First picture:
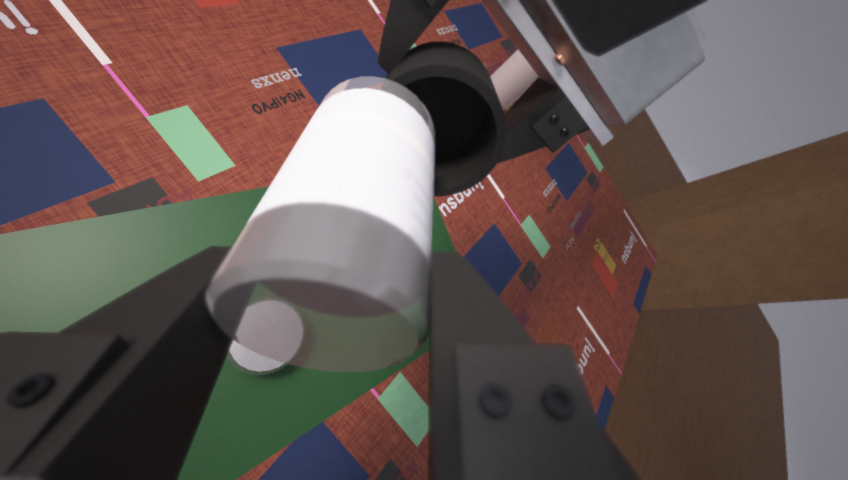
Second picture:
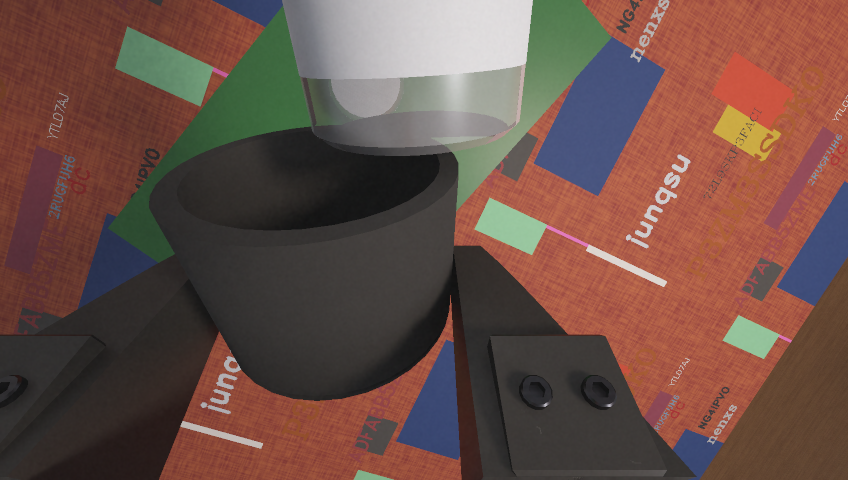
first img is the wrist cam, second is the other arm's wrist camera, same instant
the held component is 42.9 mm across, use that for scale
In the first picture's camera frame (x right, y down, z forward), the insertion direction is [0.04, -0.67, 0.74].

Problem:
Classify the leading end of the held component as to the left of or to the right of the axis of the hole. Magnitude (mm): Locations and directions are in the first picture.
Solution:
left, 22.1 mm

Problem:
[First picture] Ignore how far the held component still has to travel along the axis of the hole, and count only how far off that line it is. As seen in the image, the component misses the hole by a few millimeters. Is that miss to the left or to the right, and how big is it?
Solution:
To the left, 22.1 mm

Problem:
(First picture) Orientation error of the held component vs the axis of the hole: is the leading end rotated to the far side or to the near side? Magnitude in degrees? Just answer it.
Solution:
near side, 4°

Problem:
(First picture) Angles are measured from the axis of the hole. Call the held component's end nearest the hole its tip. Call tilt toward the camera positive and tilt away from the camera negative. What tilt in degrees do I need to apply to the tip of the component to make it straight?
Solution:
-4°

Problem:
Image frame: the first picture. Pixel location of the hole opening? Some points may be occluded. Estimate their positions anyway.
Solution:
(436, 140)

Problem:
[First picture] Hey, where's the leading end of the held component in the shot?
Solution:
(377, 135)

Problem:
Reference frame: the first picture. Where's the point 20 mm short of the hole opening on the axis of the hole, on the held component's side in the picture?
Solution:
(435, 167)

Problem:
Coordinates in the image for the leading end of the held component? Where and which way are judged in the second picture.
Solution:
(416, 127)

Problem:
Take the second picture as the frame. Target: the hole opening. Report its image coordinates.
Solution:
(319, 163)

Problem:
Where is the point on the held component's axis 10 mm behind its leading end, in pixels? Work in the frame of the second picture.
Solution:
(413, 76)

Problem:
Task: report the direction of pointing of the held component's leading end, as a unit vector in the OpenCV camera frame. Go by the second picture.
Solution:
[0.05, 0.85, 0.52]

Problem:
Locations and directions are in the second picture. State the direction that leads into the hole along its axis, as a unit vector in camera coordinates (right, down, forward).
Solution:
[0.00, 0.82, 0.57]

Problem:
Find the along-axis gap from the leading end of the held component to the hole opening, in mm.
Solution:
3.0 mm

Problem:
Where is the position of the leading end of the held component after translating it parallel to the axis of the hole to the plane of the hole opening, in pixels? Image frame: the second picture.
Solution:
(416, 141)

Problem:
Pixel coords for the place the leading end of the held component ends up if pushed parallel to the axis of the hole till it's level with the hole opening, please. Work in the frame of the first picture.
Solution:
(378, 131)

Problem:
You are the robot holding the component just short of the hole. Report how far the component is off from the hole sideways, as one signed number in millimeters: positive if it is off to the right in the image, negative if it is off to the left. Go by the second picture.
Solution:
+20.0 mm

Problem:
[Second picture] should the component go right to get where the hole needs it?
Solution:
no

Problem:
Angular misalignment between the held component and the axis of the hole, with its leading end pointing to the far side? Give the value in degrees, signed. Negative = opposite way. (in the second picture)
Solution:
-3
